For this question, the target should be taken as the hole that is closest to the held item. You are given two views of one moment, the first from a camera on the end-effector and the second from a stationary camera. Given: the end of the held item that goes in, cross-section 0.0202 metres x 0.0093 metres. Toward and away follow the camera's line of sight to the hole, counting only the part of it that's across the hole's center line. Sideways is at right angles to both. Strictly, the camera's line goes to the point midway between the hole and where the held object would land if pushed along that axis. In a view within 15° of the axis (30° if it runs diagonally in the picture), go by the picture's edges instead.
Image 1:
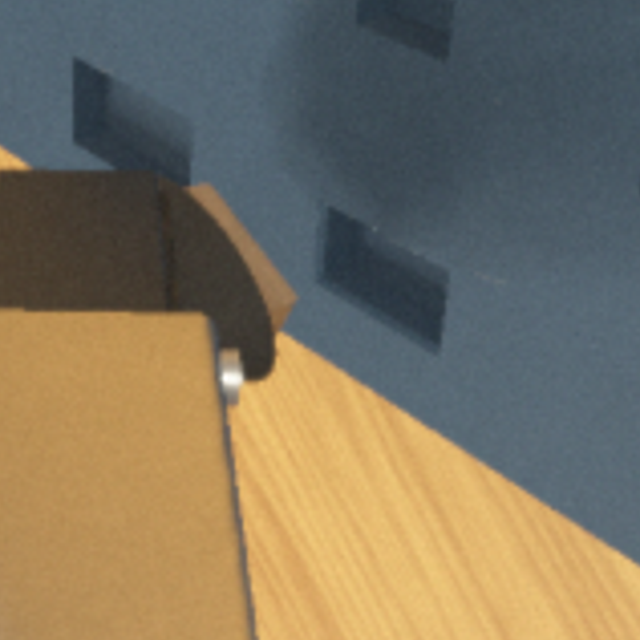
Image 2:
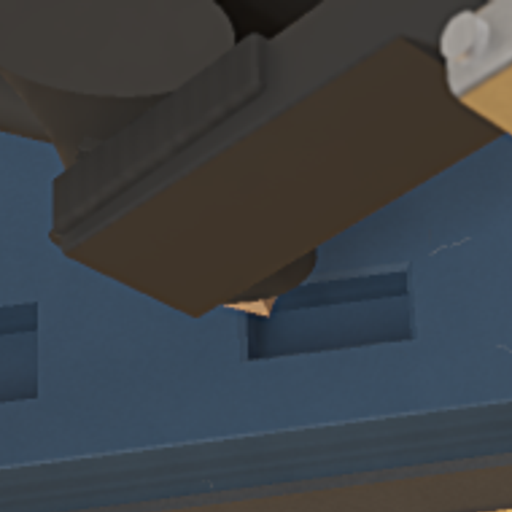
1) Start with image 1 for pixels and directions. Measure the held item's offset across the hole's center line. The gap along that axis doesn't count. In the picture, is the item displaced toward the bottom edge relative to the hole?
No
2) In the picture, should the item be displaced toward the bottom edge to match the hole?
Yes
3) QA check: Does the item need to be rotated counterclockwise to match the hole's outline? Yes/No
Yes
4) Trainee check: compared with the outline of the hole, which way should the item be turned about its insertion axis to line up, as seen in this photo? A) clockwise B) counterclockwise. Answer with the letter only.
B
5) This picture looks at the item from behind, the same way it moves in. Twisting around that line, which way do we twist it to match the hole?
Counterclockwise.
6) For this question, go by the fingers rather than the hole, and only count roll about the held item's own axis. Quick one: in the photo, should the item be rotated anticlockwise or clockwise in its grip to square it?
It should be rotated anticlockwise in its grip.
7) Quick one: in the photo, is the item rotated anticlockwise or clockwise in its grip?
It's rotated clockwise in its grip.
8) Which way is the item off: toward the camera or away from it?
Away from the camera, 9 mm.
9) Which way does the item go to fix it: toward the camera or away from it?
Toward the camera, 9 mm.
